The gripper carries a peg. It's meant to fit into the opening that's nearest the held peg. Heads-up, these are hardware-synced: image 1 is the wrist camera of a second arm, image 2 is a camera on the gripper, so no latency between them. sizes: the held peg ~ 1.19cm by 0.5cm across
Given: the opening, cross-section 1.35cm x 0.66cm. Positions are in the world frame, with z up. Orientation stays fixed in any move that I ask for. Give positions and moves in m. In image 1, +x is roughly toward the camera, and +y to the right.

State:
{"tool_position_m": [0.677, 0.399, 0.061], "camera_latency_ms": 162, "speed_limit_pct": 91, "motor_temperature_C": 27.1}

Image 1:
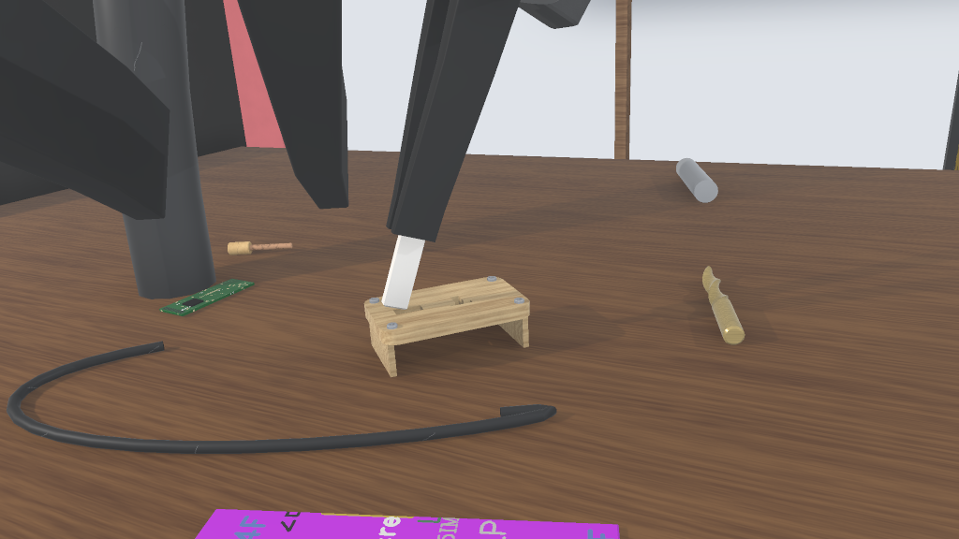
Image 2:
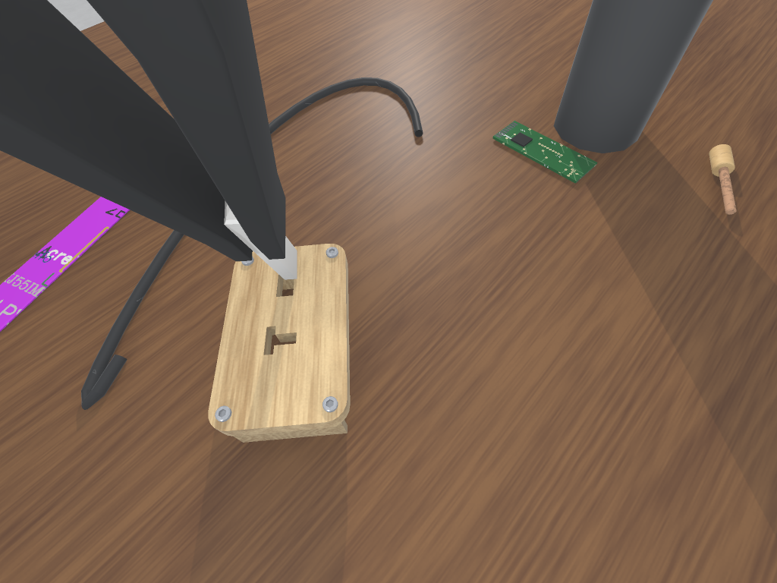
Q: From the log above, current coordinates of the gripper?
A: [0.677, 0.399, 0.061]
